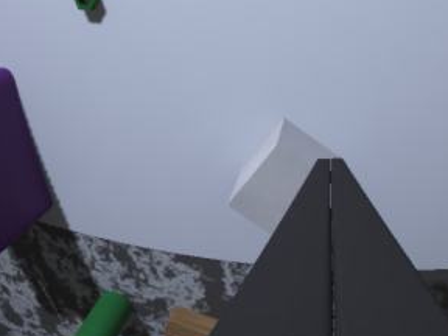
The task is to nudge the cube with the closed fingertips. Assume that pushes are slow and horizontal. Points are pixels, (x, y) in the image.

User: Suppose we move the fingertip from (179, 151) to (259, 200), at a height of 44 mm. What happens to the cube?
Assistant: It slides, and turns counterclockwise by about 25° (seen from above).
